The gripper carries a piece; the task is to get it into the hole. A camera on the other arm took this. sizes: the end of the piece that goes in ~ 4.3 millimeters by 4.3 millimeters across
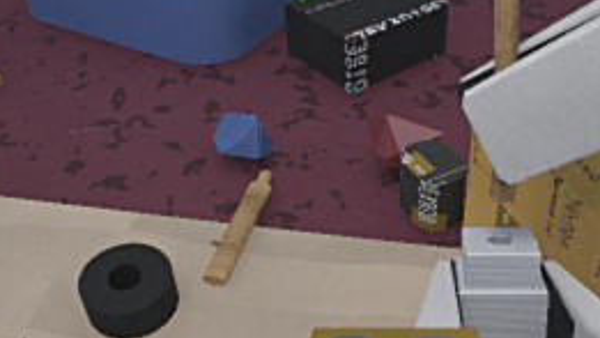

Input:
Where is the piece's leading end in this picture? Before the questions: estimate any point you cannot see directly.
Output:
(502, 198)

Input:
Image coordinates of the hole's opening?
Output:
(500, 239)

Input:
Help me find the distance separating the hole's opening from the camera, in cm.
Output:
14.6 cm

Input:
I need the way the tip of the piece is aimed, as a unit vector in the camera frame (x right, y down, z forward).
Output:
[0.00, 0.94, 0.34]

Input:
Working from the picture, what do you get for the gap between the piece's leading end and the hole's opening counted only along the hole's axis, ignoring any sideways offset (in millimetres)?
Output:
7.7

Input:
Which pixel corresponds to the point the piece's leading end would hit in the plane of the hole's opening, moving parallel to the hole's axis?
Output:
(500, 239)
